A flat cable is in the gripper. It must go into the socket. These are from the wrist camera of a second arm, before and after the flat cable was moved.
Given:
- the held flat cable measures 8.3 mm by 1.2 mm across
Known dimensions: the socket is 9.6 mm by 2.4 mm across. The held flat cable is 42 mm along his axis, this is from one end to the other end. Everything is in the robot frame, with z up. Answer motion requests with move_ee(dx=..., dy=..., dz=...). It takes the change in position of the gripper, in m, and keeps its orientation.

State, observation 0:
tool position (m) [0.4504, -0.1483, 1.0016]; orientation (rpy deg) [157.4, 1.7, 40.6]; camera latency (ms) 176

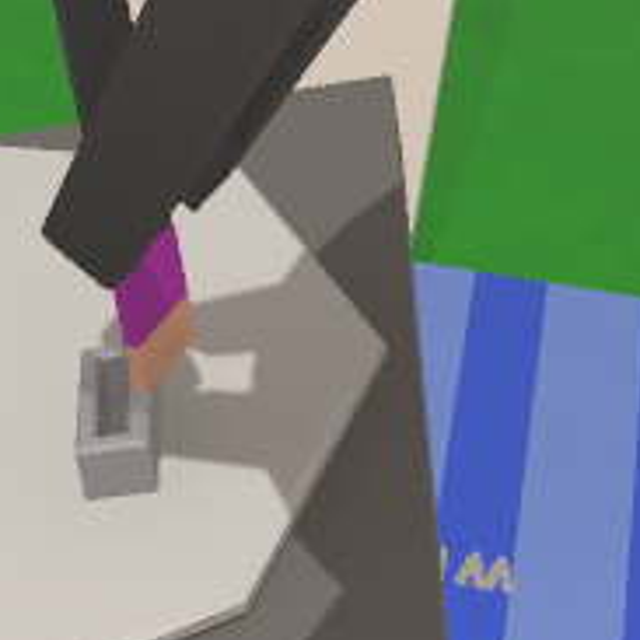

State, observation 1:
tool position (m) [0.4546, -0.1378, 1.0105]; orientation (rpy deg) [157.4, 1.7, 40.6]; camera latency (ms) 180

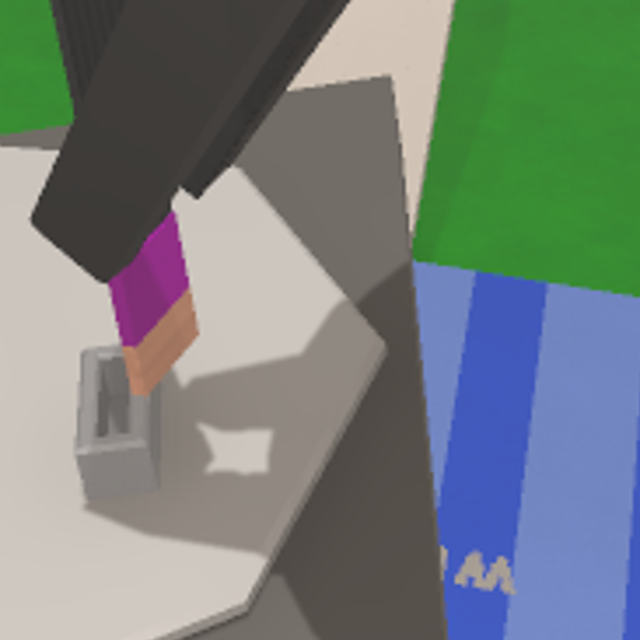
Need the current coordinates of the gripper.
[0.4546, -0.1378, 1.0105]
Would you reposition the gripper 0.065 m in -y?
move_ee(dx=0.0000, dy=-0.0650, dz=0.0000)
